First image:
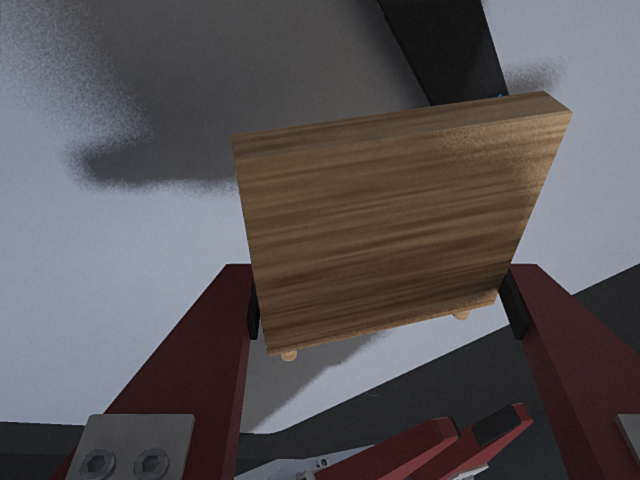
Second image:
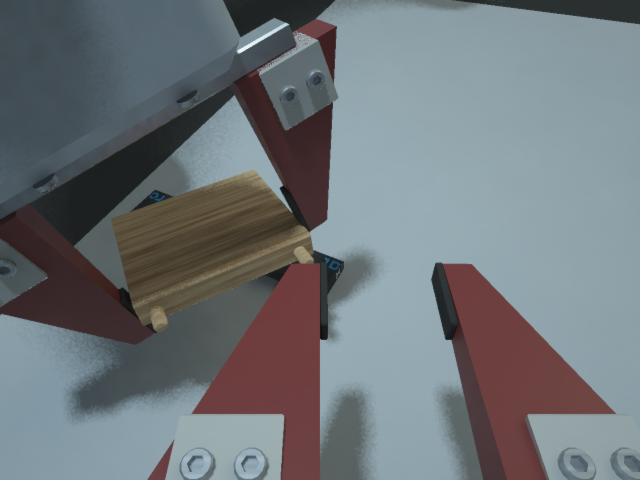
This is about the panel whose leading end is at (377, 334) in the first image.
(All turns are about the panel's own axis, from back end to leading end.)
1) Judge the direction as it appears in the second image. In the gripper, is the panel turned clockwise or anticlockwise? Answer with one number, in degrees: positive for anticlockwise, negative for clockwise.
-15
